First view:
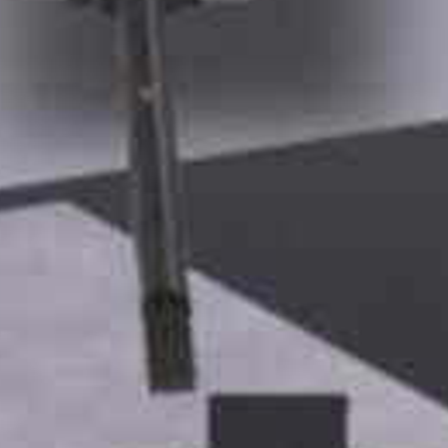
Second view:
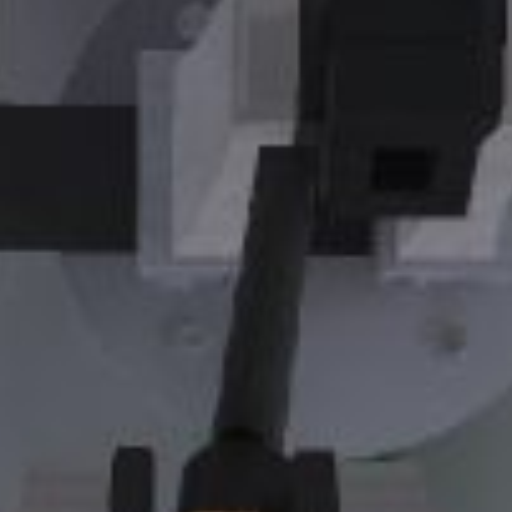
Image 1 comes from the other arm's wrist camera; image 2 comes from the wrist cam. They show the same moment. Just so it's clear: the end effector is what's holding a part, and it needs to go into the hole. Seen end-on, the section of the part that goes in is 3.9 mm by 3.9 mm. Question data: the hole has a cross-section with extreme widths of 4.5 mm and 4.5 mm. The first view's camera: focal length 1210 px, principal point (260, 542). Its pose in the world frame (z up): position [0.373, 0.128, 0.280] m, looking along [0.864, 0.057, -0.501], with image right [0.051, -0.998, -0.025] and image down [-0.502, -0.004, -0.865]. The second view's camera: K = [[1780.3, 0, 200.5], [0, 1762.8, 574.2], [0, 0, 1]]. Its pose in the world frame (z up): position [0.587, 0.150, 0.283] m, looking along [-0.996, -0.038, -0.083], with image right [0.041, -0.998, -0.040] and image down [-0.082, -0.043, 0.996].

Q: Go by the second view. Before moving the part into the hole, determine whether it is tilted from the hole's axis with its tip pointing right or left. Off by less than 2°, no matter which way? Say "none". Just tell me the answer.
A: Right
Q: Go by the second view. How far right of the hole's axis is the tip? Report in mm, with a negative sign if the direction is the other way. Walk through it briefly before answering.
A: Tip at (287, 167), hole at (402, 172)
Gap along the axis ≈ 0.7 mm
Pushed straight in, it lands at (287, 160)
Its miss has a component of 114.4 px left
Scale that way ≈ 13.95 px/mm
Offset = 114.4 / 13.95 = 8.2 mm
=> -8.2
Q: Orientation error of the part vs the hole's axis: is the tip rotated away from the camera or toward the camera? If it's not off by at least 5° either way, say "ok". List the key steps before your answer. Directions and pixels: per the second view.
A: If it were straight, the part would be seen about 47° from end-on
It's seen about 32° from end-on
Its tail end leans 47 - 32 = 15° toward the camera, so its tip points away from the camera
=> Away
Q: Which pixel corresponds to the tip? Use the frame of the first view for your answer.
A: (172, 387)
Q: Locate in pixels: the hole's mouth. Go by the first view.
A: (276, 395)
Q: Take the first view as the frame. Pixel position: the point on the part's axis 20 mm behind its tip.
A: (153, 156)
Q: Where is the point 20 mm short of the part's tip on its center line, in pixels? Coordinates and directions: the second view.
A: (263, 336)
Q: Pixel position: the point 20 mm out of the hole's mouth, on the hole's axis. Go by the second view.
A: (413, 394)
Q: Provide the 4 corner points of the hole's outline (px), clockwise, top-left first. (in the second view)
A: (373, 150), (436, 151), (429, 193), (368, 193)
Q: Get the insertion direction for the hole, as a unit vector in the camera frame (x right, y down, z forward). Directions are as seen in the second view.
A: [0.02, -0.86, 0.51]
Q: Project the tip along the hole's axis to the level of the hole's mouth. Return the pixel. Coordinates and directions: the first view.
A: (172, 396)
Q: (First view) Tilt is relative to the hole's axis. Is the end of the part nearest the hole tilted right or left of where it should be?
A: right
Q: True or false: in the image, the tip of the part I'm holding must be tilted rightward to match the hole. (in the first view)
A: False
